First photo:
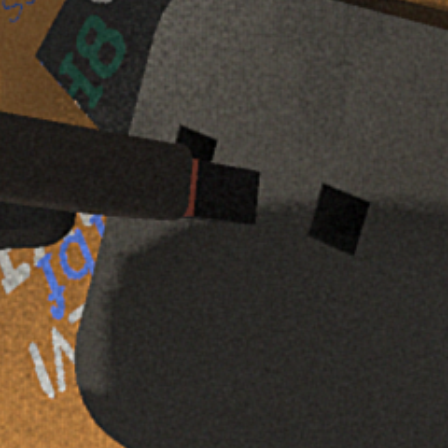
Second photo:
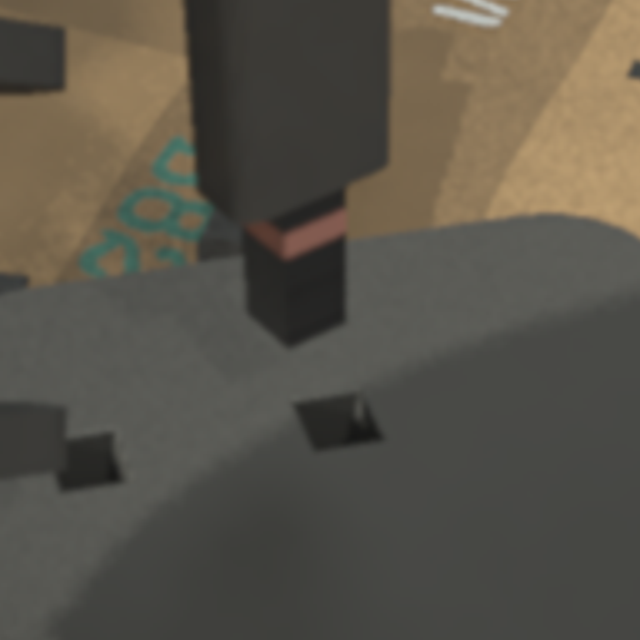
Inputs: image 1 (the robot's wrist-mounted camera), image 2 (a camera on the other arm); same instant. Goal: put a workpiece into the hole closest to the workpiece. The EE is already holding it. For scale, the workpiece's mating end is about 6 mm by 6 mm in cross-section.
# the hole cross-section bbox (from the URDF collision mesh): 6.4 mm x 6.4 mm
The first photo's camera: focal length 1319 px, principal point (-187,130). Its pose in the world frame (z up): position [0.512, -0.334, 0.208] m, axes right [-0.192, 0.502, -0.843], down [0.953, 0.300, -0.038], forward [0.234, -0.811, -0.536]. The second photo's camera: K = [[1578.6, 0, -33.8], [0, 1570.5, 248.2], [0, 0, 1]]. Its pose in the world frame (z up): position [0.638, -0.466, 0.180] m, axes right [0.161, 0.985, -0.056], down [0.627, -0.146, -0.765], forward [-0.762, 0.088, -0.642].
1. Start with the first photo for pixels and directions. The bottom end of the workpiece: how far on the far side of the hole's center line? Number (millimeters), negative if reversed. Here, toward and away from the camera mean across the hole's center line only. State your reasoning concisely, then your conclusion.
The first photo: tip at (237,197), hole at (337,219)
The second photo: tip at (296,320), hole at (337,419)
Let g be the gap along the axis, d the offset away from the first photo's camera, and s the offset downward in the first photo
s ≈ -2.3 mm
In the first photo it looks 10.3 mm out along the axis: 0.59 g + 0.81 d + 0.01 s = 10.3
In the second photo it looks 7.8 mm out along the axis: 0.7 g - 0.5 d - 0.51 s = 7.8
Solving: g = 12.2 mm, d = 3.8 mm
Answer: 3.8
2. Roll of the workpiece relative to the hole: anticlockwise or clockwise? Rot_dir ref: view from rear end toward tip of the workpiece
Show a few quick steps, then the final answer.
Across its tip, its midline runs from (235,223) to (240,170)
Matched to the hole, that would run from (229,222) to (246,172)
So it's rolled about 18° anticlockwise
Answer: Anticlockwise
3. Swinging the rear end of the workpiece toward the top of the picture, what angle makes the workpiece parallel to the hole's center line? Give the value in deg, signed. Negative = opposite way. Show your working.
Tip at (237,197)
30 mm back along its center line: (29,163)
If it were straight, that would be at (36,194)
The difference has a component of 30.9 px toward the top of the picture
At about 9.99 px/mm, that's 30.9 / 9.99 = 3.1 mm
Its rear end leans asin(3.1 / 30) = 6° that way, so its tip points toward the bottom of the picture
Answer: -6
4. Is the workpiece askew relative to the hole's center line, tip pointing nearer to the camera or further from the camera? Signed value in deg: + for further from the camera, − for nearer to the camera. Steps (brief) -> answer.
Tip at (237,197)
30 mm back along its center line: (29,163)
If it were straight, that would be at (36,194)
The difference has a component of 8.4 px further from the camera
At about 6.77 px/mm, that's 8.4 / 6.77 = 1.2 mm
Its rear end leans asin(1.2 / 30) = 2° that way, so its tip points nearer to the camera
Answer: -2
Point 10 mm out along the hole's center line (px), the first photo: (280,218)
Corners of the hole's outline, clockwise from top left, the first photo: (322,183), (369,202), (352,255), (307,234)
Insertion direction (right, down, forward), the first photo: [0.84, 0.04, 0.54]
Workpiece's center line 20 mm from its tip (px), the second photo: (290,120)
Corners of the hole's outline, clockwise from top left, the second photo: (291,400), (359,389), (384,439), (314,451)
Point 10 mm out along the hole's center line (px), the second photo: (348,338)
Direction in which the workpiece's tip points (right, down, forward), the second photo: [0.14, 0.80, 0.58]
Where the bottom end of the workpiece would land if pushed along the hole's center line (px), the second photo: (285,420)
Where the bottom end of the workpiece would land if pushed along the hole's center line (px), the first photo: (308,198)
